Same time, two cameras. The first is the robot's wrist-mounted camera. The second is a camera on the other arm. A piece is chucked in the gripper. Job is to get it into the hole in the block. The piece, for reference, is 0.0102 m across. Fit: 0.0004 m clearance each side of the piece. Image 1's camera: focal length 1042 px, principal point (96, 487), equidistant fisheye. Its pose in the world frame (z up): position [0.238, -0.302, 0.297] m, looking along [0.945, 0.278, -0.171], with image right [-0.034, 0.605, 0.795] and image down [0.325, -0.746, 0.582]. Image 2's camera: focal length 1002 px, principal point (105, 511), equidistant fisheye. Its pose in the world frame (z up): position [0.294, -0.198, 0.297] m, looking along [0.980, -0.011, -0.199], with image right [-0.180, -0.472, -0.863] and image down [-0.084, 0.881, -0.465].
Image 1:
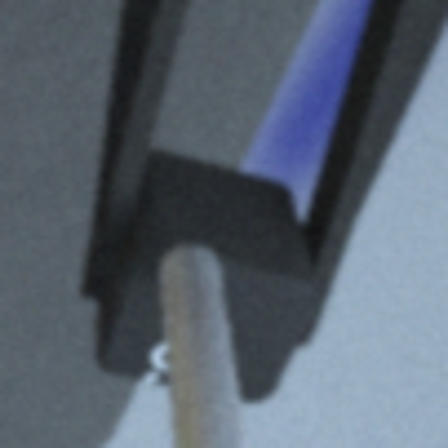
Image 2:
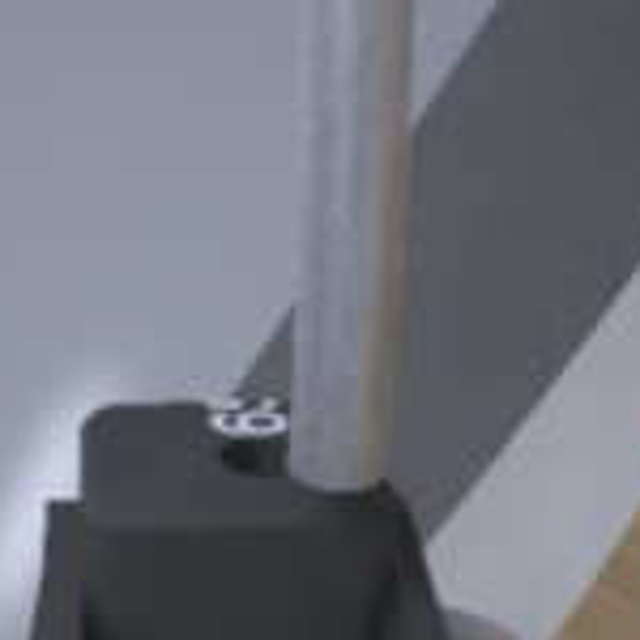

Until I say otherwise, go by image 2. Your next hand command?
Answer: Shift the piece 0.8 cm left and 1.3 cm to the far side. Then slide it straight in.
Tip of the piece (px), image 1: (189, 269)
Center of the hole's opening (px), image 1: (191, 320)
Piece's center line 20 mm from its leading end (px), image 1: (197, 340)
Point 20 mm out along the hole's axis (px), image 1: (196, 390)
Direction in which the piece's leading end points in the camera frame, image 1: [0.00, -0.72, 0.70]
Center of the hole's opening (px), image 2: (263, 456)
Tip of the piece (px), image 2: (336, 467)
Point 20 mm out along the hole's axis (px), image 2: (271, 298)
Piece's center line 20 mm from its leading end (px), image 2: (348, 287)
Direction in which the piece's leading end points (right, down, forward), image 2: [0.04, 0.86, 0.52]
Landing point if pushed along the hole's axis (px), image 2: (330, 516)
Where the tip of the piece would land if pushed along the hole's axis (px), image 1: (187, 250)
